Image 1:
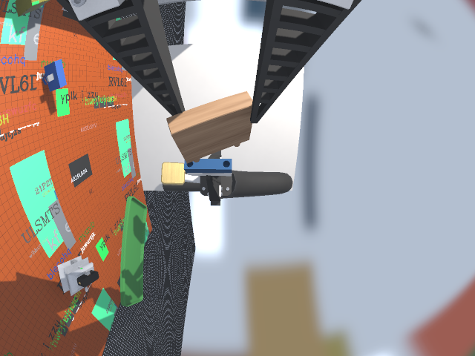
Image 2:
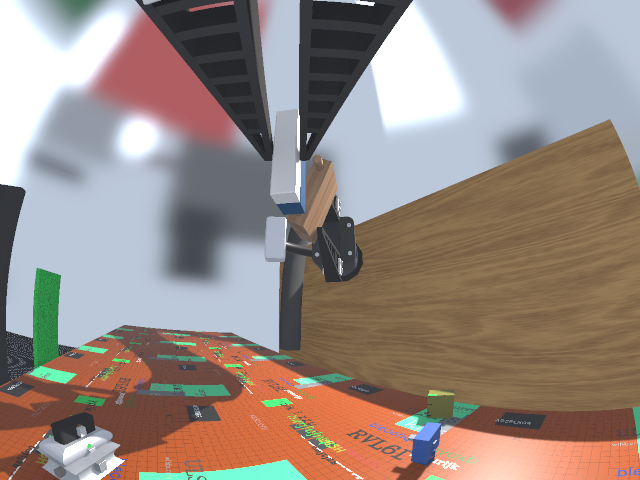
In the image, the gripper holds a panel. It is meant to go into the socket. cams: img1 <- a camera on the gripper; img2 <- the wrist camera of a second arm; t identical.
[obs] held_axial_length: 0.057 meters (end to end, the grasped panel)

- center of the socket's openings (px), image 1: [207, 163]
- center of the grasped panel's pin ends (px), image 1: [216, 151]
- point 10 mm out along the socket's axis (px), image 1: [206, 160]
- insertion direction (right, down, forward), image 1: [-0.04, 0.26, 0.97]
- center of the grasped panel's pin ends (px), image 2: [306, 180]
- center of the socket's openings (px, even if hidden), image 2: [295, 172]
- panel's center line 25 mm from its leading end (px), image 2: [313, 197]
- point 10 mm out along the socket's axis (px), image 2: [298, 181]
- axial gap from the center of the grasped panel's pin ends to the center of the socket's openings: 28 mm
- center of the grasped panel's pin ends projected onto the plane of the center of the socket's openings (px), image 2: [297, 156]
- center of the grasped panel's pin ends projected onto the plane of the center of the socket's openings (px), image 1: [218, 162]

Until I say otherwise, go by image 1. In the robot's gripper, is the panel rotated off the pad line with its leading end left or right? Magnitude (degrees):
0.0°

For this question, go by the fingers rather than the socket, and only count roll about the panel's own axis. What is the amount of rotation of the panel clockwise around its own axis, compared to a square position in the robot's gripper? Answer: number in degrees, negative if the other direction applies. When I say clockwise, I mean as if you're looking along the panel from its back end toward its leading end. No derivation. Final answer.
-22.8

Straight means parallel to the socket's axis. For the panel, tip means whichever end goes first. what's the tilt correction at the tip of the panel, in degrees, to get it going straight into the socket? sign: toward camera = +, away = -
-2.1°

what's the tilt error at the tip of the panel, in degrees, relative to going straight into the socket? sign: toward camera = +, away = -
+2.1°

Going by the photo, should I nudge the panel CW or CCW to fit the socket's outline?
Nudge it 23.4° CW.

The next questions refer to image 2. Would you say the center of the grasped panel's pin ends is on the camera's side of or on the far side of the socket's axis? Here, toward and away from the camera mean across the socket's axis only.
far side
